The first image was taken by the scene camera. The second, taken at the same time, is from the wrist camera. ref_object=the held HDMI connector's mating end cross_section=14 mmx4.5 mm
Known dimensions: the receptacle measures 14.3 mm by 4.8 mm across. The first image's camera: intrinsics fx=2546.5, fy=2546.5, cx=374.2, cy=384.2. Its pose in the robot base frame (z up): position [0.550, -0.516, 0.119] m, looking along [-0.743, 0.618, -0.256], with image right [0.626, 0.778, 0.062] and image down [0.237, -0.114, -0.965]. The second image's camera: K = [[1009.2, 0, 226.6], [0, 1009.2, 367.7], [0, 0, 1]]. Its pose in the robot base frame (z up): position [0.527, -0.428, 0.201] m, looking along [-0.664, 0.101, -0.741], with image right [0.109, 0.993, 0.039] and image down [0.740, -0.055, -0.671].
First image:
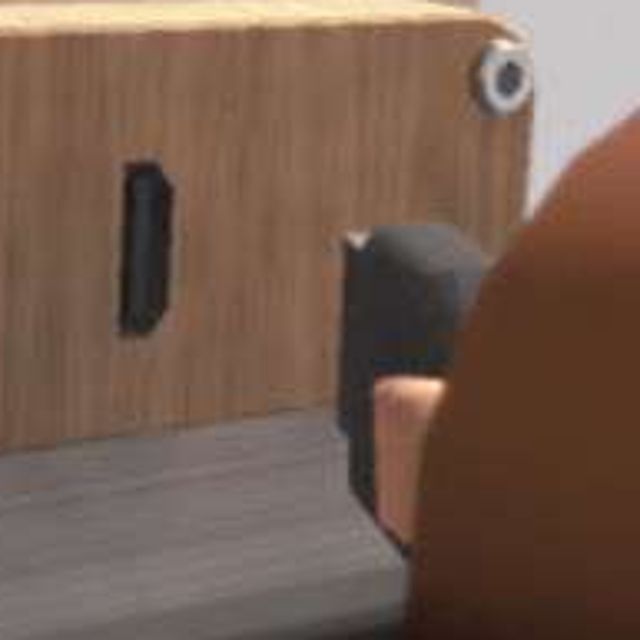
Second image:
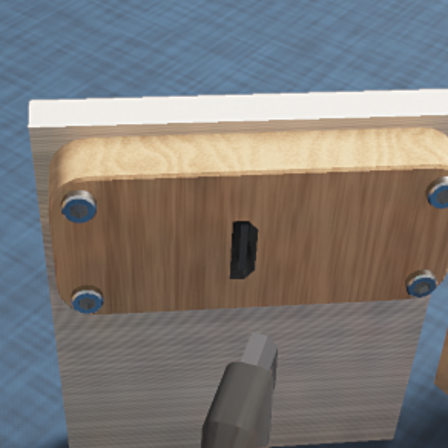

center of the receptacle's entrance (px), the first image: (146, 250)
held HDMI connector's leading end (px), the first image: (369, 328)
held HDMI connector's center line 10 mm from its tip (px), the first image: (409, 369)
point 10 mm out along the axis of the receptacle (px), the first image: (219, 276)
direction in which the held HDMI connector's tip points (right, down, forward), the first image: [-0.27, -0.29, 0.92]
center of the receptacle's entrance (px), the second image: (243, 250)
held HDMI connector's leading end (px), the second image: (264, 362)
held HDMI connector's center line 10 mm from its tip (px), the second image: (247, 406)
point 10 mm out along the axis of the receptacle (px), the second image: (250, 287)
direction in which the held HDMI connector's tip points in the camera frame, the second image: [0.29, -0.72, 0.63]
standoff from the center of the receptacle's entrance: 28.3 mm
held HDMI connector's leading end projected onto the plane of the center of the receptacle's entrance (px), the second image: (243, 250)
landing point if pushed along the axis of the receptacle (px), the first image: (146, 249)
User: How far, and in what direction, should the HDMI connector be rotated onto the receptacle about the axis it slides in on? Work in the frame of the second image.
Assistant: 2 degrees clockwise
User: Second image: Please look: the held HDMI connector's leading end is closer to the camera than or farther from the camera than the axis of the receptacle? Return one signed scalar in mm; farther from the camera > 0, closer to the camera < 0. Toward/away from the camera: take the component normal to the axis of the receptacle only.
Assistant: 0.0
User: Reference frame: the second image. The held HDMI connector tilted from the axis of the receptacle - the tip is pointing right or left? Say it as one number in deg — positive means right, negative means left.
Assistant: 23
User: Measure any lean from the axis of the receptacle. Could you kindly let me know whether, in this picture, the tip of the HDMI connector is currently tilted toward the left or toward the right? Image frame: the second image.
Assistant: The tip is tilted toward the right.
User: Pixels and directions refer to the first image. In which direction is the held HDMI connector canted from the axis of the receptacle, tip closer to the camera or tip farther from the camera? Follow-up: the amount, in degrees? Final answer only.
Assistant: 21 degrees farther
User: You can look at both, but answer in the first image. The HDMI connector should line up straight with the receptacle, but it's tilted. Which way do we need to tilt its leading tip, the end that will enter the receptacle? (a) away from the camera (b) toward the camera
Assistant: b
